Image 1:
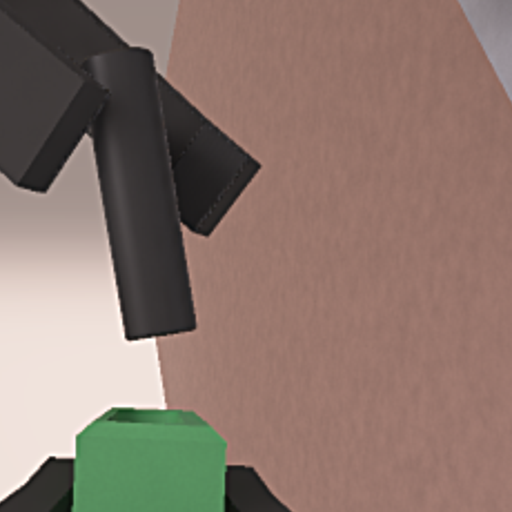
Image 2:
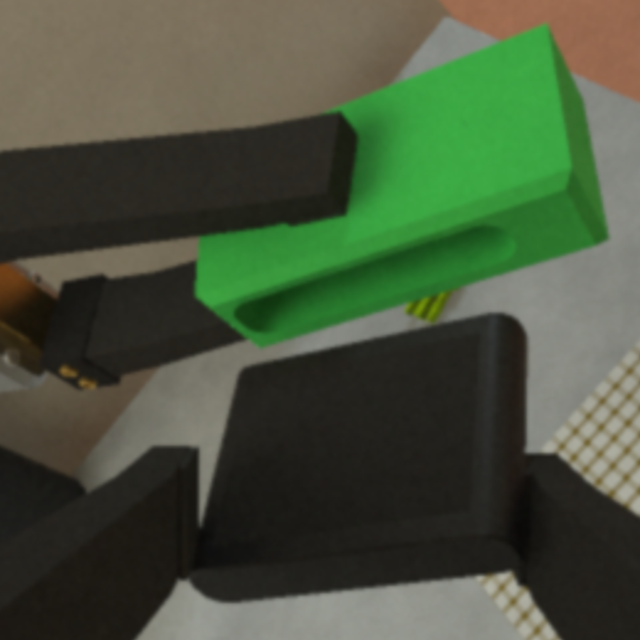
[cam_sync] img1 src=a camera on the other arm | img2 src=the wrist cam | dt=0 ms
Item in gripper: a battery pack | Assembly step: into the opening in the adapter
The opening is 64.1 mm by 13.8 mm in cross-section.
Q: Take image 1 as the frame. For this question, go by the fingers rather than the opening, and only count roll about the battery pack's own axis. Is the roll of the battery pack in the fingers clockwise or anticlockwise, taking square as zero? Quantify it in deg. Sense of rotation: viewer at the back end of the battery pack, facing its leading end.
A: 26° anticlockwise
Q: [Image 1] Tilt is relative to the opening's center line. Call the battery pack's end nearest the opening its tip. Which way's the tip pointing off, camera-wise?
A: Away from the camera.
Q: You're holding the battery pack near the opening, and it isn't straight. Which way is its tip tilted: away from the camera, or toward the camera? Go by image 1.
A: away
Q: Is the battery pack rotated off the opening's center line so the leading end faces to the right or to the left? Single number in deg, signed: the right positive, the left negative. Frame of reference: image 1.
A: +12
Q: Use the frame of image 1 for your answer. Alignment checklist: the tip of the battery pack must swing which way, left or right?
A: left
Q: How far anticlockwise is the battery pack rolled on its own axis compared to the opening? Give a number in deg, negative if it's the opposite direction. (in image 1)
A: -2
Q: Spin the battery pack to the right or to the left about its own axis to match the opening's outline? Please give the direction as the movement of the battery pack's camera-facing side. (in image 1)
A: right
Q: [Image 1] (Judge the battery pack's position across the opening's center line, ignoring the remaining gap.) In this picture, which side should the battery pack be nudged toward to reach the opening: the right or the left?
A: It should be nudged toward the left.
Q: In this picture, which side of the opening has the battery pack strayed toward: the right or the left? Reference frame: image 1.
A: It has strayed toward the right.
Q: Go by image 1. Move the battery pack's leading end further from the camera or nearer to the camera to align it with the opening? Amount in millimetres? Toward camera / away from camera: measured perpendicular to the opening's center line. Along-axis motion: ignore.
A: 0.2 mm further
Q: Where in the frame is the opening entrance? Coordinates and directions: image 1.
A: (147, 415)
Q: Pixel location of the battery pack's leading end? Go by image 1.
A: (164, 334)
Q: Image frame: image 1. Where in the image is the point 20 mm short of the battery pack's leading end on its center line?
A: (148, 237)
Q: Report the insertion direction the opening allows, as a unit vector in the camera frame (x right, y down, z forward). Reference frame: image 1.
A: [-0.05, 1.00, 0.01]
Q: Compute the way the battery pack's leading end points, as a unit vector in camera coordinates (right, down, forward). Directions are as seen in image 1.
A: [0.16, 0.98, 0.06]
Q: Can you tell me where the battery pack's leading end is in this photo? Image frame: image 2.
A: (376, 358)
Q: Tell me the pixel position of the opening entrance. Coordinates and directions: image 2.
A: (368, 283)
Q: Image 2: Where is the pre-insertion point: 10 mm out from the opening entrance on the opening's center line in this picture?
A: (369, 323)
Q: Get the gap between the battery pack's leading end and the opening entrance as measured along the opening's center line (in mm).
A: 16.9
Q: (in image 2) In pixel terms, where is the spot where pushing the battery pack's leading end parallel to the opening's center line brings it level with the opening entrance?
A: (373, 290)
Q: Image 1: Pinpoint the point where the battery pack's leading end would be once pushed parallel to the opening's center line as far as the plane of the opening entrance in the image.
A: (160, 416)
